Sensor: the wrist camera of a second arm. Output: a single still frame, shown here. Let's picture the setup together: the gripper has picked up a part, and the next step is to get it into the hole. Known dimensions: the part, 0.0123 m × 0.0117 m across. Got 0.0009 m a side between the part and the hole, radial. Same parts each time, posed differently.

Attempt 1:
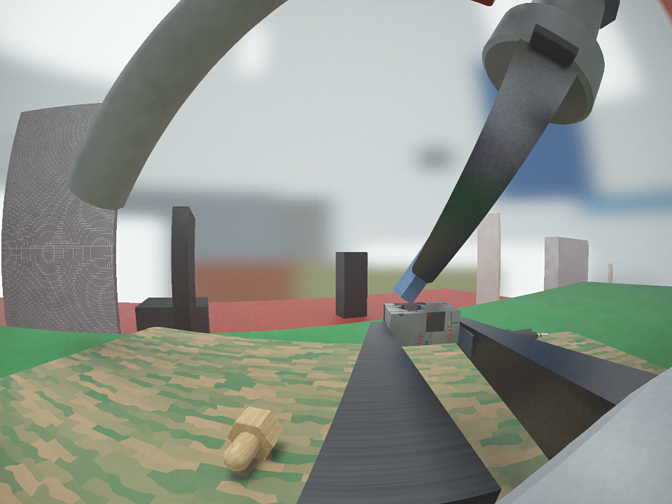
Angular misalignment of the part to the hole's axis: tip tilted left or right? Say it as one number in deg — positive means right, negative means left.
-34

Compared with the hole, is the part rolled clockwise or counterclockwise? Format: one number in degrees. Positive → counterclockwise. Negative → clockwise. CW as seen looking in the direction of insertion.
-9

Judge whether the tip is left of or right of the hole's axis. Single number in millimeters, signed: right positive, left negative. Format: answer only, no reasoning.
-4.5

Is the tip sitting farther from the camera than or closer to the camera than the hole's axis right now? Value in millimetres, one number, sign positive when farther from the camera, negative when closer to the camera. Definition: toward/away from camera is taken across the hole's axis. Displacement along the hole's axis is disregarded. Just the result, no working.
-3.0

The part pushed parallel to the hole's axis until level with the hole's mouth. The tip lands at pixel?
(402, 308)

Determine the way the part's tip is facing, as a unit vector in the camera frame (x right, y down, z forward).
[-0.54, 0.82, 0.17]

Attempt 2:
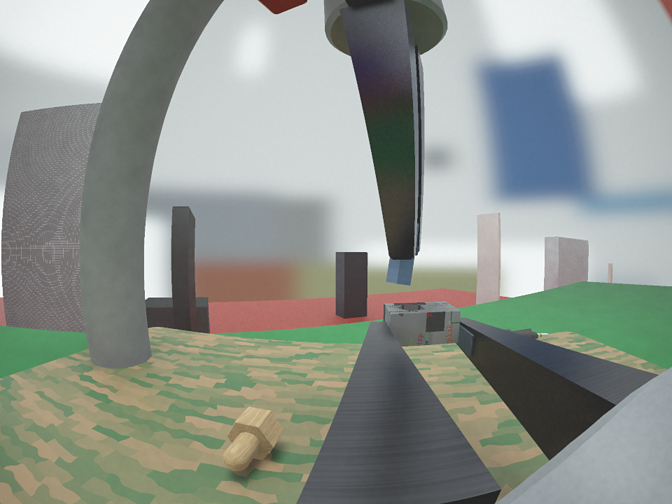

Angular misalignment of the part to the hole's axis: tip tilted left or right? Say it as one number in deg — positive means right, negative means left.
-8

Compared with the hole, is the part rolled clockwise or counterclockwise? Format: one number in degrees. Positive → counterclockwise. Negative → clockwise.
-3

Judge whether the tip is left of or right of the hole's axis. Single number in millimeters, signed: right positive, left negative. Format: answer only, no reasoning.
-6.9

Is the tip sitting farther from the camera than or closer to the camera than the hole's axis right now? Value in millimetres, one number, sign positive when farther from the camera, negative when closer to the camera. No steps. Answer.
-4.3

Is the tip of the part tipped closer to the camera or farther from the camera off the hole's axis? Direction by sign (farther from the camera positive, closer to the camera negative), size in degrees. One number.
-7

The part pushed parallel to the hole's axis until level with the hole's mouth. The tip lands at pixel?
(397, 309)

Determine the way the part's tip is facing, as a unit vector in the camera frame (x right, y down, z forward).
[-0.16, 0.99, -0.03]

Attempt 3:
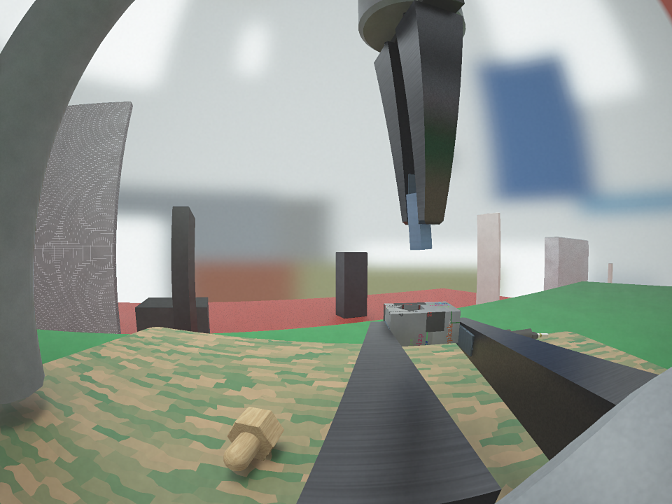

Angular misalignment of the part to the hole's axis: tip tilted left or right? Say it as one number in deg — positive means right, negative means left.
4

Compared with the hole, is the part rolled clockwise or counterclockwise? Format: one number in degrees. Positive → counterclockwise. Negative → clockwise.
4

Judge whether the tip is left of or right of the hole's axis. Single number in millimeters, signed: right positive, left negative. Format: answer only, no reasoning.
4.4

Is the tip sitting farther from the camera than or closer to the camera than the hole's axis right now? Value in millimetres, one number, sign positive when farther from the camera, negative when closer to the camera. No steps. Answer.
14.8

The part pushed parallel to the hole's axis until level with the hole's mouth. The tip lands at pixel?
(419, 301)

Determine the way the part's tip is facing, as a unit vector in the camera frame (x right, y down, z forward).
[0.07, 1.00, 0.05]

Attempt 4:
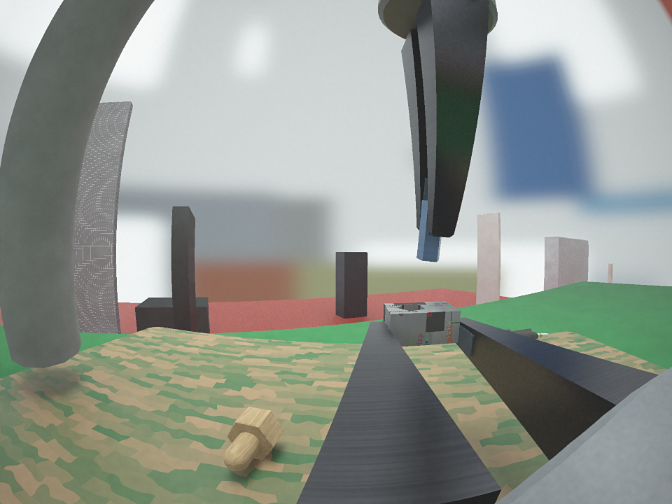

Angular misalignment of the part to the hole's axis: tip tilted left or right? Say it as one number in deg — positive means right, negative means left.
-6

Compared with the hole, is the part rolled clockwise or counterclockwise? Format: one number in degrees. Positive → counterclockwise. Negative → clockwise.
-27

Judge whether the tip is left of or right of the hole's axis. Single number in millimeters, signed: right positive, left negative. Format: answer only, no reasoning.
8.0

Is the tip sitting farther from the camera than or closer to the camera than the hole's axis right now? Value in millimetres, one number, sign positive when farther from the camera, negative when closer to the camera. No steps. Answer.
6.5

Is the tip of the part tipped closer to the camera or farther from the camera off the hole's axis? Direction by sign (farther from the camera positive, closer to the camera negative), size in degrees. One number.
5

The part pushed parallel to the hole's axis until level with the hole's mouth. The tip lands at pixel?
(426, 305)

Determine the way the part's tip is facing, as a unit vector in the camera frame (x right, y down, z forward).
[-0.07, 0.98, 0.16]

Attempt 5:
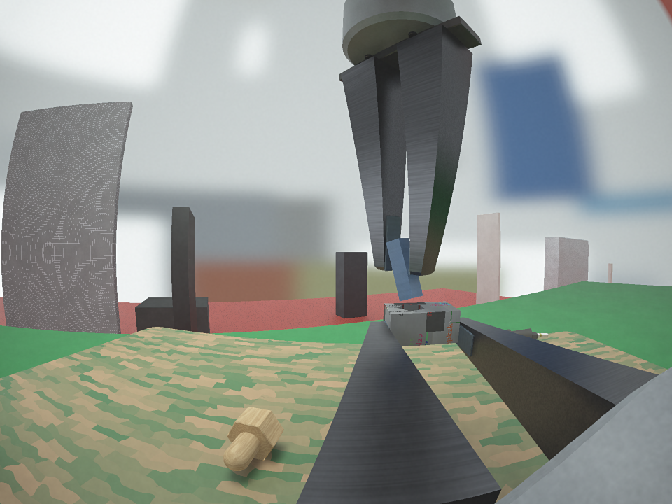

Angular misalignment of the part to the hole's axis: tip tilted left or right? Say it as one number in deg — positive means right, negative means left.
15

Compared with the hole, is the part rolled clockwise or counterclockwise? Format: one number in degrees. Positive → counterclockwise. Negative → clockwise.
15

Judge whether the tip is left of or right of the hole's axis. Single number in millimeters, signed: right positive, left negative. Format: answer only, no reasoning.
-0.5

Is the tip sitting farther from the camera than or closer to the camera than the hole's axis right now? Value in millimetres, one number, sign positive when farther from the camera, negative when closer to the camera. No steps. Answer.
-1.8

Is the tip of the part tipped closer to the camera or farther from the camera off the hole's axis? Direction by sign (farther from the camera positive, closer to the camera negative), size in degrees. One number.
-12

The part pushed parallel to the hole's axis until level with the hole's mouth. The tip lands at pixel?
(410, 308)

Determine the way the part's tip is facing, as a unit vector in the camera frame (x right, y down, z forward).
[0.20, 0.96, -0.21]

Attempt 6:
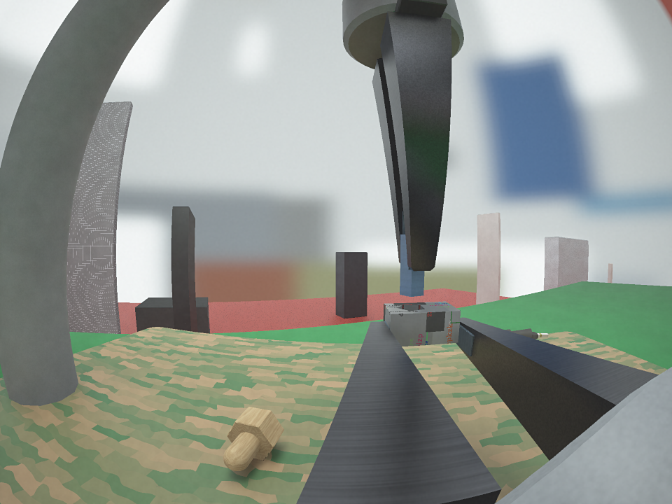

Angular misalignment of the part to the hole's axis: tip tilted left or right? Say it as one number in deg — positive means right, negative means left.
0

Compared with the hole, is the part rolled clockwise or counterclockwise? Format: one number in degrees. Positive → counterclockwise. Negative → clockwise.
0

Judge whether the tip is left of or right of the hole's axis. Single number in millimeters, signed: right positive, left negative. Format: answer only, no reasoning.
0.0

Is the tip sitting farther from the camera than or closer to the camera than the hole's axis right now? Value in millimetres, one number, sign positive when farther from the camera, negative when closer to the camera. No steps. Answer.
0.0

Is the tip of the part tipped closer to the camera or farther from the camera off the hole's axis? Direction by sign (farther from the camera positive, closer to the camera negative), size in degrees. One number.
0

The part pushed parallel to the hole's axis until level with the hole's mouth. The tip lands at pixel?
(411, 307)

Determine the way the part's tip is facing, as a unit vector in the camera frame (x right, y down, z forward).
[0.00, 1.00, 0.05]

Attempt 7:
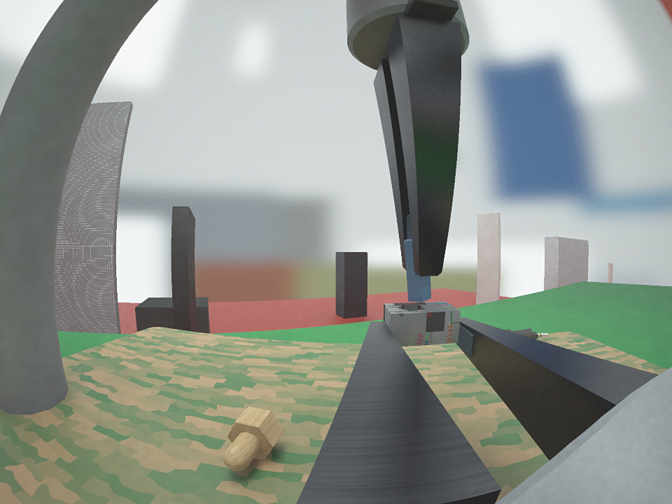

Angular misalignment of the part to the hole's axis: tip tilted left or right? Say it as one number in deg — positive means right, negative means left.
5

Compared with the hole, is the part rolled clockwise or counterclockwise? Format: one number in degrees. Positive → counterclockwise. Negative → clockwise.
17

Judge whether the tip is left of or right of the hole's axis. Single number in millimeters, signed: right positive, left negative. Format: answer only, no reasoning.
3.7

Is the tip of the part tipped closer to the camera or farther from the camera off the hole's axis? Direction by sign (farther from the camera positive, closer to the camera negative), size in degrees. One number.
5

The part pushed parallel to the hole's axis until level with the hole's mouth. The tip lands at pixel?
(418, 307)

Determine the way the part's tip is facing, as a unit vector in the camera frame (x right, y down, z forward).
[0.11, 0.99, 0.11]
